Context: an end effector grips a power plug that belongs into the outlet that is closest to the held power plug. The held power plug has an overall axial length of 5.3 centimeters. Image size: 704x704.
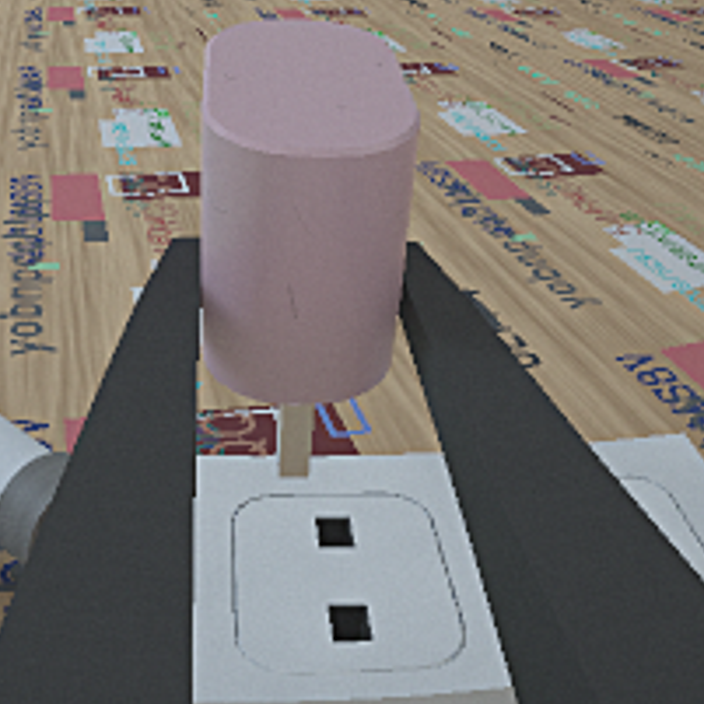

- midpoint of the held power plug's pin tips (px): (287, 410)
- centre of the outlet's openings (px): (341, 575)
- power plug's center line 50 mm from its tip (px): (305, 95)
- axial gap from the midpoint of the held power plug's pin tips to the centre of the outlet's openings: 33.0 mm
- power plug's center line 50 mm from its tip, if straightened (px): (306, 75)
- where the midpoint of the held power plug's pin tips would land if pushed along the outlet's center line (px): (278, 572)
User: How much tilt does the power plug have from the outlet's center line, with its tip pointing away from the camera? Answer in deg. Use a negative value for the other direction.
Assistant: +8
